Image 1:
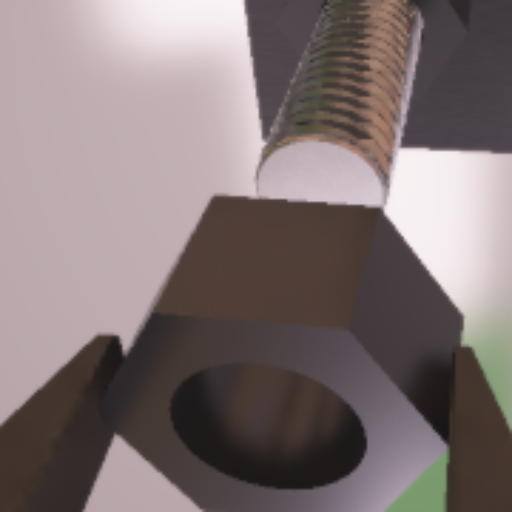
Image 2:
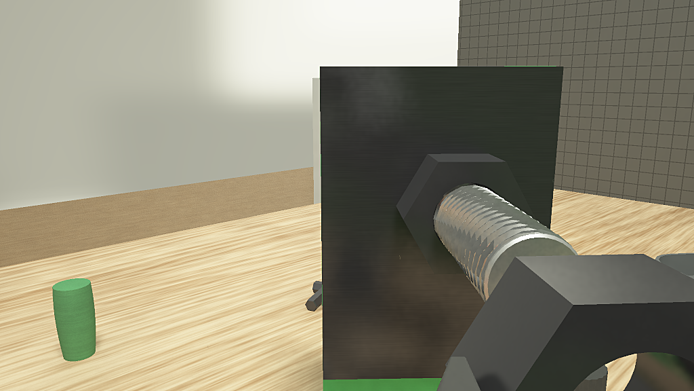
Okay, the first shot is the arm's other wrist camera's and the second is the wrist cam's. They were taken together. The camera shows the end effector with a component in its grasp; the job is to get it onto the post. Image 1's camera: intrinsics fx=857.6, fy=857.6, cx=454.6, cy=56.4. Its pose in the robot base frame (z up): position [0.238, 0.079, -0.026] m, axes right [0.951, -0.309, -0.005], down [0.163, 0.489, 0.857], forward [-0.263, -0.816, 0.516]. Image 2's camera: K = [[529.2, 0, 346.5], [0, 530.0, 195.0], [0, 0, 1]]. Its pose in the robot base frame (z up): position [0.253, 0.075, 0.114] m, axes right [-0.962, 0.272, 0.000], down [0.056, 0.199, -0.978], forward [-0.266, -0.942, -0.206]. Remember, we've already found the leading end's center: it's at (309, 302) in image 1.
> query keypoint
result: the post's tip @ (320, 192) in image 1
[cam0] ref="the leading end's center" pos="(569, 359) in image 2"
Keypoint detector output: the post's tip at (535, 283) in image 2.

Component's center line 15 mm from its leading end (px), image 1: (280, 392)
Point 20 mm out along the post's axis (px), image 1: (293, 277)
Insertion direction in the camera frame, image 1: [0.07, -0.51, 0.86]
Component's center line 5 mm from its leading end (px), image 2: (583, 374)
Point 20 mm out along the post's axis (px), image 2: (575, 322)
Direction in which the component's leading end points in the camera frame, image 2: [-0.06, -0.20, 0.98]
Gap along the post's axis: 27.7 mm
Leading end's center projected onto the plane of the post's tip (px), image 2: (515, 297)
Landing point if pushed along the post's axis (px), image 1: (343, 178)
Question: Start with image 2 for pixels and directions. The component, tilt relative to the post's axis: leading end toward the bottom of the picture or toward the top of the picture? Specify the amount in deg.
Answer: 0 degrees
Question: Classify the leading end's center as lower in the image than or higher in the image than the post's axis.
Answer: Lower
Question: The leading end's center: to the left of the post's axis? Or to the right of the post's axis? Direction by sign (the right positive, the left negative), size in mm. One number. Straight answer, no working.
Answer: -4.3
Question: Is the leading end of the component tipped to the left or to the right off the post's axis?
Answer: Left
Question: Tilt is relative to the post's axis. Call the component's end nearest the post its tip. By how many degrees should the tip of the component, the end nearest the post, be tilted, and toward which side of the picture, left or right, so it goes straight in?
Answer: 2° to the right
